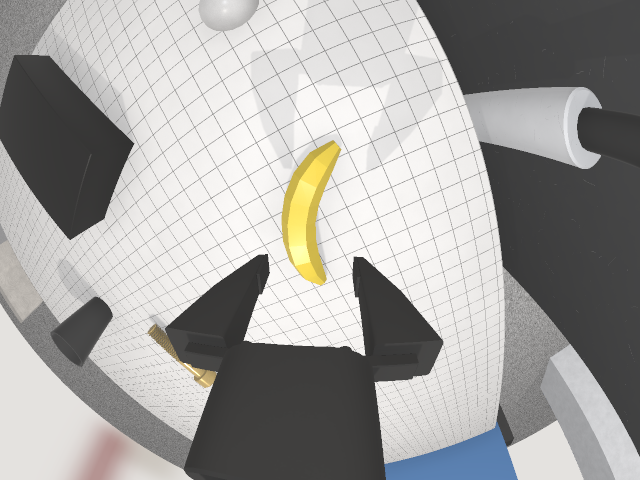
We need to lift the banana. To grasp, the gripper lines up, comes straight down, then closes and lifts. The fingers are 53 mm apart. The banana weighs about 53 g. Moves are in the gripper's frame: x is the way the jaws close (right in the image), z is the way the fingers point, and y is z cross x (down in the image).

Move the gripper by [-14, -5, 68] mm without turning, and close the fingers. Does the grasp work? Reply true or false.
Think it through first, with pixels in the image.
Open fingertips: [268, 217] and [330, 218]
Their height above the table: 5 mm
Way in: clear.
The fingers overlap it by 20 mm from their tips.
Width at the pads: 29 mm
Once gripped, the pads press on it about 5° from head-on.
Weight: about 53 g
Center of mass: [305, 220], 6 mm horizontally from the middle of where it's gripped
The pads can hold that.
Answer: true
